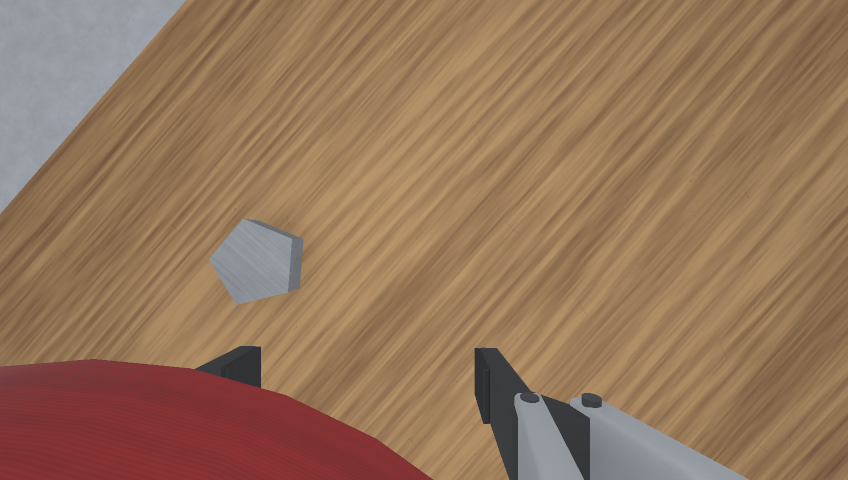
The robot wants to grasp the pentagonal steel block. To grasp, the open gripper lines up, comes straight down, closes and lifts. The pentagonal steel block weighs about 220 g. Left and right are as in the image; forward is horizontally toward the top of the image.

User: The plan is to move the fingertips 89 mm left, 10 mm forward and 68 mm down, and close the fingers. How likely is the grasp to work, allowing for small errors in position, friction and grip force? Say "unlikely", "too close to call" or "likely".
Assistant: too close to call

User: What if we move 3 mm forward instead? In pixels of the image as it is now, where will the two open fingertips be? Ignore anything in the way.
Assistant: (261, 360) and (474, 361)
